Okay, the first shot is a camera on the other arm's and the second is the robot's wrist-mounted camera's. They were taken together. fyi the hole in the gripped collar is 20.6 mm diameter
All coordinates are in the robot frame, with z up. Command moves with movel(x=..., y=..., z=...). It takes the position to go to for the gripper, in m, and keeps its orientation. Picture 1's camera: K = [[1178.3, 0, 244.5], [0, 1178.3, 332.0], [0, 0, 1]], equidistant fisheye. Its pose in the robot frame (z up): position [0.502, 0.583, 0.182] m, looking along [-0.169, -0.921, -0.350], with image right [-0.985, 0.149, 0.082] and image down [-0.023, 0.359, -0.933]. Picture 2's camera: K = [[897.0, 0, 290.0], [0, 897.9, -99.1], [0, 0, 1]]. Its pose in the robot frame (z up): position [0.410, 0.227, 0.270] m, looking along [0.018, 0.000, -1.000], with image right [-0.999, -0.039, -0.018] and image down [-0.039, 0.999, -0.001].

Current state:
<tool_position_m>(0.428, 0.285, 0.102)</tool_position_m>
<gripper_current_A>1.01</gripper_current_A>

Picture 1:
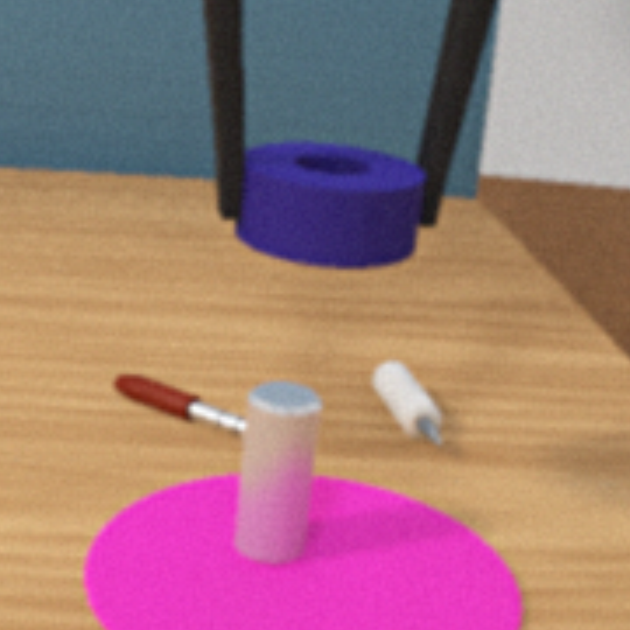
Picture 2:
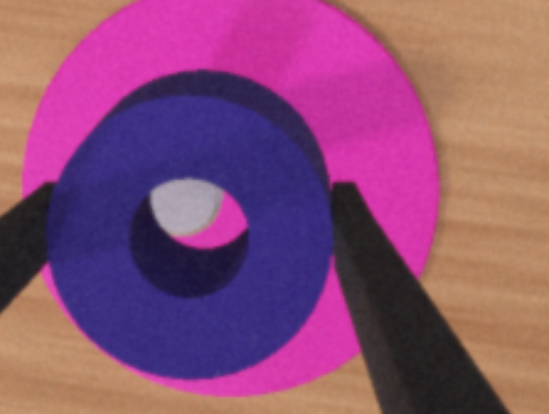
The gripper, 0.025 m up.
movel(x=0.428, y=0.285, z=0.127)
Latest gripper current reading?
1.01 A
